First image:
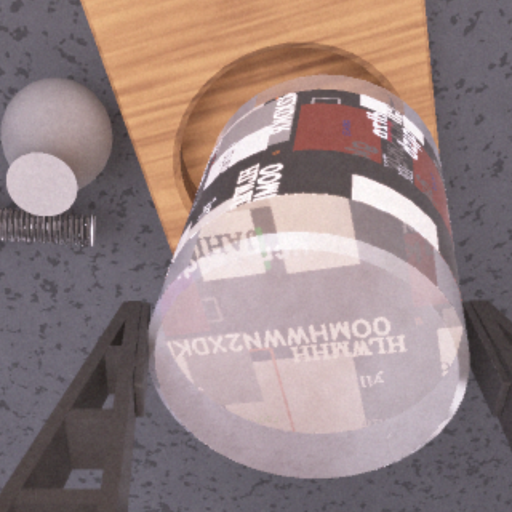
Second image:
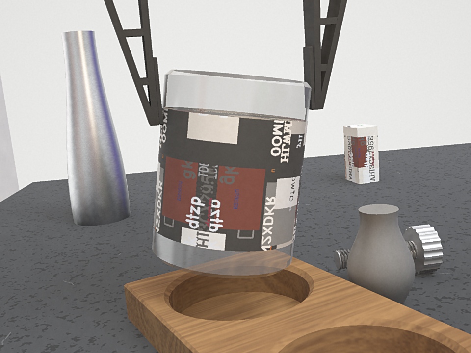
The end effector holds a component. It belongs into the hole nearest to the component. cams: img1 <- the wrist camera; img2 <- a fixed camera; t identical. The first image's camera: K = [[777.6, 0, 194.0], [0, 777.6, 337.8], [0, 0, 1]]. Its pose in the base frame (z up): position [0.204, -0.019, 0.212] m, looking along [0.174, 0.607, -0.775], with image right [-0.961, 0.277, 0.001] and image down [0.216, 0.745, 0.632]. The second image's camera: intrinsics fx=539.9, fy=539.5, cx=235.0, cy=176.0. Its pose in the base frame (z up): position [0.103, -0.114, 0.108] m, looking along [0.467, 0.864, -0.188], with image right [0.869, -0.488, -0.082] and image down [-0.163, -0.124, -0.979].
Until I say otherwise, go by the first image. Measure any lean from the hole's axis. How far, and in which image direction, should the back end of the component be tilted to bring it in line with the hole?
10° to the right
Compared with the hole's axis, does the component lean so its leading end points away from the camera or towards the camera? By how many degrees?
Away, 3°
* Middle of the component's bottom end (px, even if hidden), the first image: [321, 185]
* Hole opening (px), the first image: [291, 162]
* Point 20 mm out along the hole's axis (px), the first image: [298, 198]
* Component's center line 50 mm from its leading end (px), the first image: [309, 298]
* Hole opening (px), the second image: [238, 286]
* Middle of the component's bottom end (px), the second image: [222, 255]
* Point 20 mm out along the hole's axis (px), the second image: [234, 242]
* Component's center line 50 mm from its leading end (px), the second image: [232, 138]
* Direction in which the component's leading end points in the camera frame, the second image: [-0.09, 0.98, 0.15]
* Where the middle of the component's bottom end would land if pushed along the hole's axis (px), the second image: [225, 289]
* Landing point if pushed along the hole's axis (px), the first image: [314, 158]
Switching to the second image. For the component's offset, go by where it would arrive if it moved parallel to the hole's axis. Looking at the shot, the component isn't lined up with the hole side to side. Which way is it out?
Left
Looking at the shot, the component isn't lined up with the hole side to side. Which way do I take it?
Right
